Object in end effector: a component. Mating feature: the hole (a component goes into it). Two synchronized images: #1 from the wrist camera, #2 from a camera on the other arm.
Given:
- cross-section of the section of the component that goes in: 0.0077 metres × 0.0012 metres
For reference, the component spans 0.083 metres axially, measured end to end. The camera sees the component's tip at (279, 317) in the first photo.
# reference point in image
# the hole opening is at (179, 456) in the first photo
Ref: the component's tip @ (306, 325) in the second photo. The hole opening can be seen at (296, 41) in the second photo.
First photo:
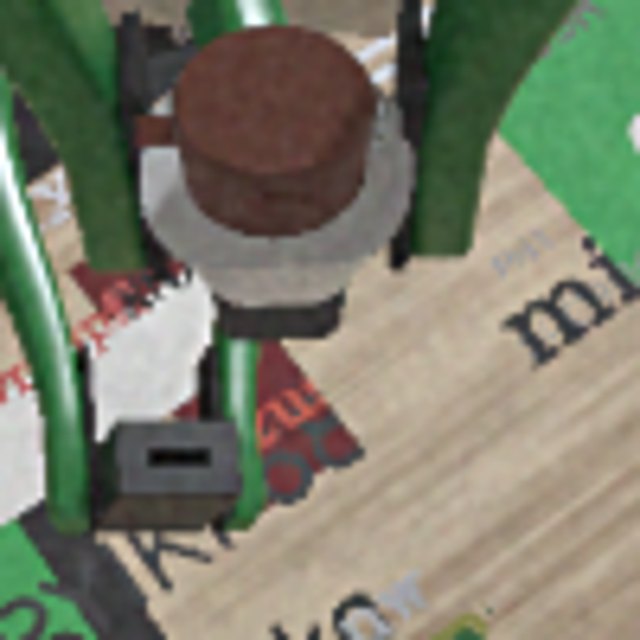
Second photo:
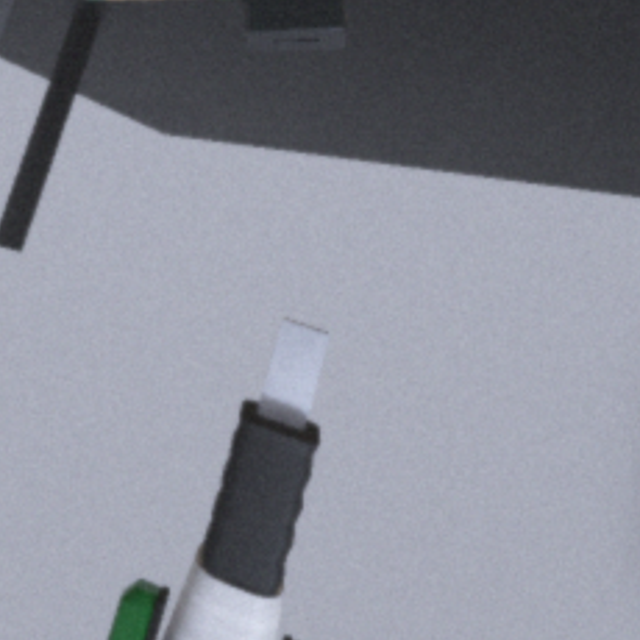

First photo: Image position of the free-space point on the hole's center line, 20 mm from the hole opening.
(216, 413)
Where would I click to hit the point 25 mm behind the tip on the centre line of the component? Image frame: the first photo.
(278, 274)
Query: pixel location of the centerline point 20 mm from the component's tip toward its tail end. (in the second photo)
(271, 454)
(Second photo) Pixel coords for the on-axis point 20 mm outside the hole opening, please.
(300, 150)
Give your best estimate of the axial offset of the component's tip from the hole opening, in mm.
48.2
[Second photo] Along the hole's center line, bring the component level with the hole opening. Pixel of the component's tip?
(296, 37)
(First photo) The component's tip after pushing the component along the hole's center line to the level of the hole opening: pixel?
(178, 441)
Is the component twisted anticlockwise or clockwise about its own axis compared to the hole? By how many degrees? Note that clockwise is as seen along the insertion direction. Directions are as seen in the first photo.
Can't tell exactly from this view: somewhere between 21° clockwise and 8° anticlockwise. I'd look again from closer, or from another side.
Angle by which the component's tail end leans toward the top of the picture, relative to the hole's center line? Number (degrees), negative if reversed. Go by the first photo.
-11
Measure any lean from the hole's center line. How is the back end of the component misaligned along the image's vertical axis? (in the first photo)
Tilted down
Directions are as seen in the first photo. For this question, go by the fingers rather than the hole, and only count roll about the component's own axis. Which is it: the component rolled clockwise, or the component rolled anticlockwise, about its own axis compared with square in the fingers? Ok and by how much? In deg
Can't tell exactly from this view: somewhere between 17° clockwise and 12° anticlockwise. I'd look again from closer, or from another side.
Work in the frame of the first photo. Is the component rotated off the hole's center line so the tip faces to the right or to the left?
right
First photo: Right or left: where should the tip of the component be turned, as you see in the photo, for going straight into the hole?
left
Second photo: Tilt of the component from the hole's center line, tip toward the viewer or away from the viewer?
toward
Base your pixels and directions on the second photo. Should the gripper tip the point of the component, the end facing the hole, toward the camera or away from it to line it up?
Away from it
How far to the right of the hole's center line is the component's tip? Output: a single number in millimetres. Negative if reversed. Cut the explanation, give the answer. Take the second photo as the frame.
0.0
